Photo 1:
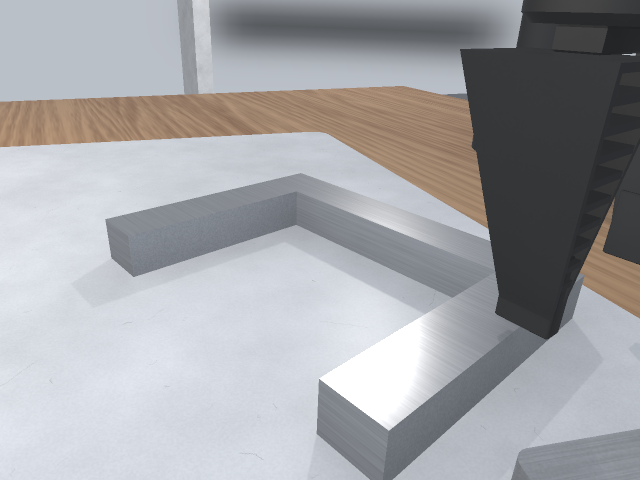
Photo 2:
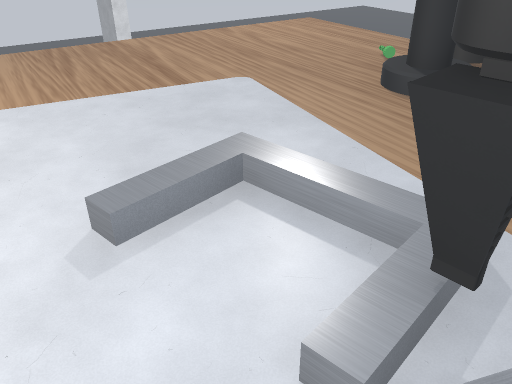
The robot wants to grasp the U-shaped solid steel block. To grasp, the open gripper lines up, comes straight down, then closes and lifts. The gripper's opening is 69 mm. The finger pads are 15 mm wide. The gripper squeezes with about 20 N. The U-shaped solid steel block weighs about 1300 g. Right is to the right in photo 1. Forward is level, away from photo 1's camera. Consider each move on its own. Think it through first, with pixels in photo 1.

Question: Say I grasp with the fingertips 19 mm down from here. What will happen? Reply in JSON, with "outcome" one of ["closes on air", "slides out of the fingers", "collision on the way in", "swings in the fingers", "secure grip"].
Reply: Open fingertips: (519, 368) and (610, 301)
Their height above the table: 5 mm
Way in: a finger hits the U-shaped solid steel block at (509, 336).
Answer: {"outcome": "collision on the way in"}

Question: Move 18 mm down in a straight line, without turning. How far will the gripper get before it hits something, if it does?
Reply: Path of the gripper's tip: (583, 286) to (570, 329)
Height above the table: 24 mm to 6 mm
After 6 mm, a finger hits the U-shaped solid steel block at (509, 336).
Answer: About 6 mm
